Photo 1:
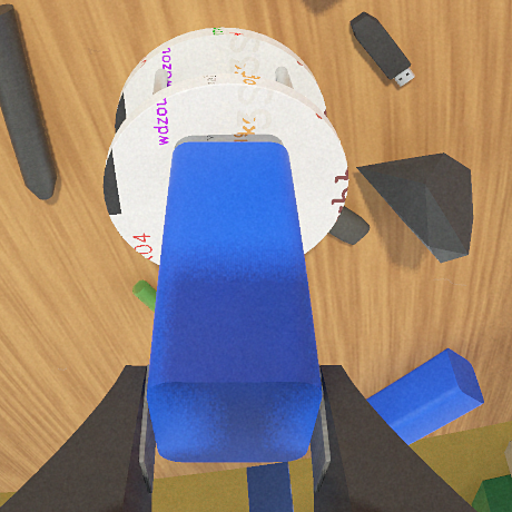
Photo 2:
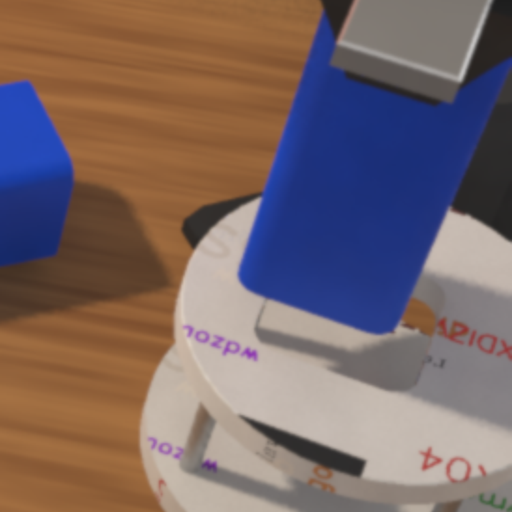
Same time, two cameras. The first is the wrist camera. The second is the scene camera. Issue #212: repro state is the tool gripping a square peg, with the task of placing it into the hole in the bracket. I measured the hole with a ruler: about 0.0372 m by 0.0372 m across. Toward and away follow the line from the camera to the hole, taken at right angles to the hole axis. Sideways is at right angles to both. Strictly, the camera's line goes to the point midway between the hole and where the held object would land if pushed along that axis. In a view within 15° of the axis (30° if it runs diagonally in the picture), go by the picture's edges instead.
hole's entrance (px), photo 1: x=228, y=179
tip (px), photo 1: x=230, y=188
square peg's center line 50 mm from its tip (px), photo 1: x=232, y=305
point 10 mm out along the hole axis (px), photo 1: x=230, y=196
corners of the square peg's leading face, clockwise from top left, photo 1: x=170, y=142, x=290, y=142, x=282, y=231, x=177, y=231
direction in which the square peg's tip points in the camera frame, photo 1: [0.00, -0.78, 0.62]
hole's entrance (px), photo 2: x=350, y=313
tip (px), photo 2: x=333, y=255
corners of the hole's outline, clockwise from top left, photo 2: x=293, y=231, x=451, y=285, x=411, y=400, x=247, y=342
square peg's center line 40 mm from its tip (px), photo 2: x=379, y=134
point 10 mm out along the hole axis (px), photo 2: x=362, y=284
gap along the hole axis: 16 mm
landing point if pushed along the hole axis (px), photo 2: x=315, y=302
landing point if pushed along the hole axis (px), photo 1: x=227, y=160
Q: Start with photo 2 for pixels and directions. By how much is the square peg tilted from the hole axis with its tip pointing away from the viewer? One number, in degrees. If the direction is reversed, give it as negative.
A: 3
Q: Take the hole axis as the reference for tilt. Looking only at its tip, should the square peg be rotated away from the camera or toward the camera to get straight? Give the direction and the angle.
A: Toward the camera, 3°
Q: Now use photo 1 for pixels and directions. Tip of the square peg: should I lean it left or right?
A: Left.
